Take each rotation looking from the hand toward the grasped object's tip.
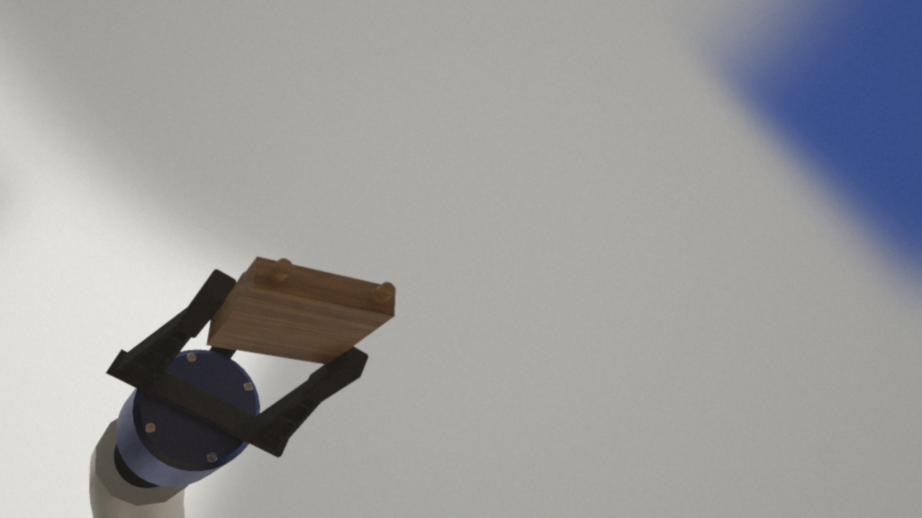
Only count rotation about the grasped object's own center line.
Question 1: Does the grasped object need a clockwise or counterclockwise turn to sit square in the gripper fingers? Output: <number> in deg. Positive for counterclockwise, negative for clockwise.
19

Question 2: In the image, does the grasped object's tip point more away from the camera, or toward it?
toward
